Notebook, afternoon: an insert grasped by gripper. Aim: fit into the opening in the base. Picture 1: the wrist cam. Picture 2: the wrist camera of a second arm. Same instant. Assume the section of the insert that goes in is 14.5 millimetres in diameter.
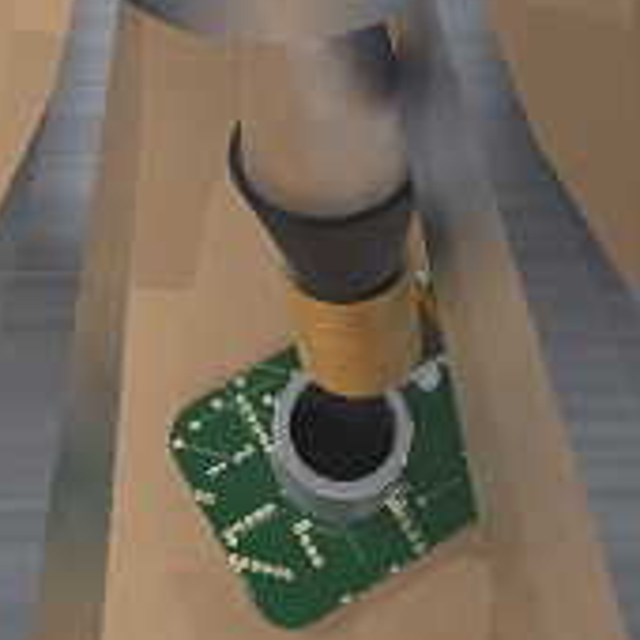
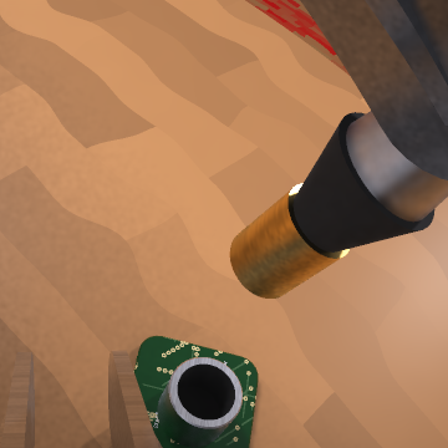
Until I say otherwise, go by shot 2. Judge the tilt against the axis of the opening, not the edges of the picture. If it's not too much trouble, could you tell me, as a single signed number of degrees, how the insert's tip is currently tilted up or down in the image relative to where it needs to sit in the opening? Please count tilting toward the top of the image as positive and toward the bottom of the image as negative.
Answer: +6°
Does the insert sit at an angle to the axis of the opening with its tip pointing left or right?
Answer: Left
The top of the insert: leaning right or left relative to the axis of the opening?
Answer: Right
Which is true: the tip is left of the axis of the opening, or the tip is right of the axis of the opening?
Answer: Left
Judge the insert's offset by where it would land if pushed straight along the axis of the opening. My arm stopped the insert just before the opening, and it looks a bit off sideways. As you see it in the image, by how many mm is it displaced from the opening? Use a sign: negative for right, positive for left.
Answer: +2.9 mm
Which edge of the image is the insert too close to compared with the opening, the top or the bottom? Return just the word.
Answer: top
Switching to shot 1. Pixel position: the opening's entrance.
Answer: (342, 426)
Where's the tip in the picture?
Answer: (360, 345)
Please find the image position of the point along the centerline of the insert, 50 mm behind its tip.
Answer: (315, 49)
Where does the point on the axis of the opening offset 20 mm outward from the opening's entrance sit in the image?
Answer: (349, 387)
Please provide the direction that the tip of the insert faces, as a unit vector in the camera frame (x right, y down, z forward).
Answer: [0.15, 0.73, 0.67]
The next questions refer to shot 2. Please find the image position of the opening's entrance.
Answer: (206, 391)
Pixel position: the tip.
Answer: (259, 265)
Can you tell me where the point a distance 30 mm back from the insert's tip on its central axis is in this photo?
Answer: (365, 187)
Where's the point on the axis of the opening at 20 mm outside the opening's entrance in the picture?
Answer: (227, 359)
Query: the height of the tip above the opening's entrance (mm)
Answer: 54.1 mm
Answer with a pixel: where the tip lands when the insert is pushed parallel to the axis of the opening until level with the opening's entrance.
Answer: (194, 377)
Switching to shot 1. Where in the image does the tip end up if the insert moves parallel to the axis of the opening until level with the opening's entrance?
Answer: (338, 460)
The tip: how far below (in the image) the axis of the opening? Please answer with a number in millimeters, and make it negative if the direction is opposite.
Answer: 4.9
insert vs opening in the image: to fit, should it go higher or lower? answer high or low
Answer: high
